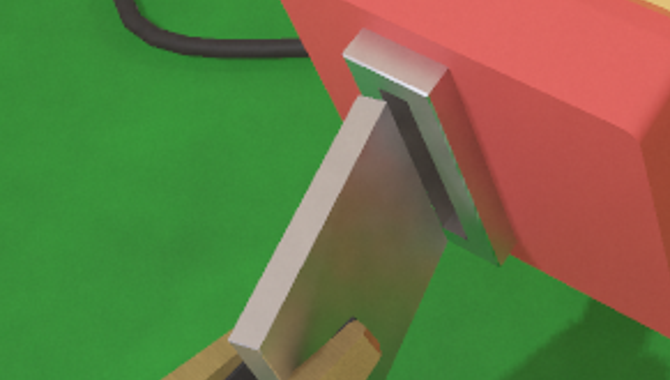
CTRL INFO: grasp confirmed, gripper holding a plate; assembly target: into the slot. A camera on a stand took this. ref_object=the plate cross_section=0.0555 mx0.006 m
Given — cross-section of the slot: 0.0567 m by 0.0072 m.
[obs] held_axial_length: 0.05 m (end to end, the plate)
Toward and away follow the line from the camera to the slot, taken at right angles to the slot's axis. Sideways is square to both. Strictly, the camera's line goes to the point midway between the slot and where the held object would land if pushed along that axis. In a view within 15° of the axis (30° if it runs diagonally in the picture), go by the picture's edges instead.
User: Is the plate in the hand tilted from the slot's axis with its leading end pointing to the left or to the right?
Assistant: left
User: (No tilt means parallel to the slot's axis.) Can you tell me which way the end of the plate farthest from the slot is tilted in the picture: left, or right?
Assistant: Right
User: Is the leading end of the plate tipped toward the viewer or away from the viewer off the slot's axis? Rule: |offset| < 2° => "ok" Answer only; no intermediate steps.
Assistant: away
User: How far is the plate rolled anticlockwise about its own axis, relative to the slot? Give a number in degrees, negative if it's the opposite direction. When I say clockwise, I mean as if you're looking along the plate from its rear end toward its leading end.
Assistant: 0
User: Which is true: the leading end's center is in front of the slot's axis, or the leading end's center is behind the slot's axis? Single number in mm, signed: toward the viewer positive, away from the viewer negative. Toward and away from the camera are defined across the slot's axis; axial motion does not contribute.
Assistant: 0.3
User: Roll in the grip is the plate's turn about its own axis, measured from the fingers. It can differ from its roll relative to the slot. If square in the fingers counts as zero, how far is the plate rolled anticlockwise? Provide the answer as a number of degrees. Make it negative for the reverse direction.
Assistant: -29
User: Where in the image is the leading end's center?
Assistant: [406, 172]
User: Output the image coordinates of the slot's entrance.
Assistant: [426, 169]
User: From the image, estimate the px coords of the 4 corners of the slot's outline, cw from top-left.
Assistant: [377, 87], [407, 101], [469, 241], [442, 227]
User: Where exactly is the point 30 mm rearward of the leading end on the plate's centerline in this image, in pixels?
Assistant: [340, 308]
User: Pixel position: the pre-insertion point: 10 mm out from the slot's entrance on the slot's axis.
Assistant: [397, 209]
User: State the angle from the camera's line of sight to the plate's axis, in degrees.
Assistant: 67°
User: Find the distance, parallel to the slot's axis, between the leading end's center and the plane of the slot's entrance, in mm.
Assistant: 3.0 mm
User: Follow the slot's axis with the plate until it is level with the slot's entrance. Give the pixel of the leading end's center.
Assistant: [415, 160]
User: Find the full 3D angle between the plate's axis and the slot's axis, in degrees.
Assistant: 12°
